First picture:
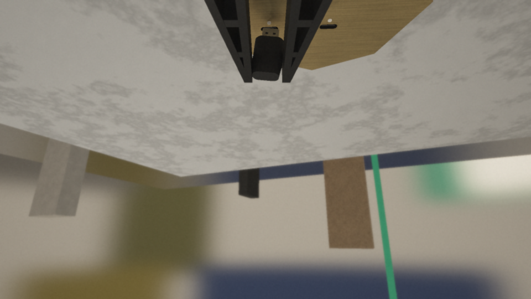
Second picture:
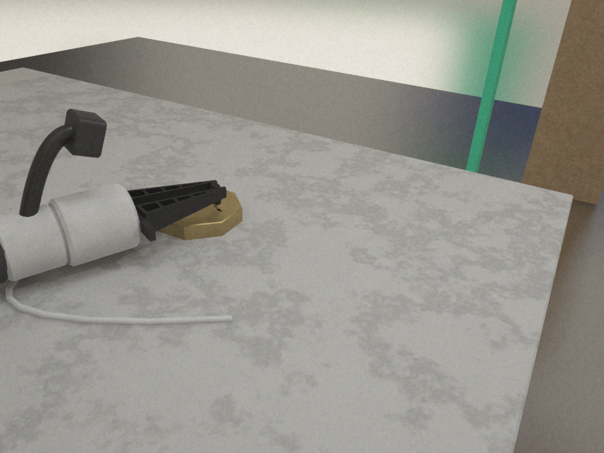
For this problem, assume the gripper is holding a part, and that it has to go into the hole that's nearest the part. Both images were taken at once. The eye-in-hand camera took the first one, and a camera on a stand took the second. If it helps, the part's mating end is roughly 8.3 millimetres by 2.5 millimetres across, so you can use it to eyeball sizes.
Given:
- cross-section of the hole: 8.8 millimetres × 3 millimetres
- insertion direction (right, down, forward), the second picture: [-0.05, 0.87, 0.49]
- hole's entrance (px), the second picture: (218, 209)
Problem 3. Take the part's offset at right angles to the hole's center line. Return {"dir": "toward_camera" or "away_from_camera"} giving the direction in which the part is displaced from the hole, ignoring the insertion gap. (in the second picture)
{"dir": "toward_camera"}
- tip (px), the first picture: (271, 29)
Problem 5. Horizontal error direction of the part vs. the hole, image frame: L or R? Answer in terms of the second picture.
L
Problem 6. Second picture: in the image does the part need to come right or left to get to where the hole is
right
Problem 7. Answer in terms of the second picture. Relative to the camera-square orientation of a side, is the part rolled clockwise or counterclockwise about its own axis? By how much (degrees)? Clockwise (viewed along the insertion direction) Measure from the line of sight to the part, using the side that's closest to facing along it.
Hard to tell from this view: somewhere between 10 degrees counterclockwise and 68 degrees counterclockwise. I'd look again from closer, or from another side.
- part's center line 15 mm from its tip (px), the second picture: (215, 195)
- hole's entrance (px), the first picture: (269, 28)
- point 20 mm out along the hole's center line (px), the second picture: (218, 192)
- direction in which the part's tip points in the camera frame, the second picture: [-0.09, 0.82, 0.57]
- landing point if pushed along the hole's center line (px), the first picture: (271, 24)
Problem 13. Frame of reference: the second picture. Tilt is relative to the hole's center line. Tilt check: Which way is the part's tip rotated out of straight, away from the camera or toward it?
The tip is rotated 6° away from the camera.
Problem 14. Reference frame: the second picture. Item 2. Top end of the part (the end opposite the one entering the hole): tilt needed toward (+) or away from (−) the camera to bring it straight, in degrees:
-6°
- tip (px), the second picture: (215, 207)
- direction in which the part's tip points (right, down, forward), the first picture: [0.10, -0.93, 0.34]
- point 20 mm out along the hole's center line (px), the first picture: (269, 62)
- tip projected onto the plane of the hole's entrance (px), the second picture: (215, 210)
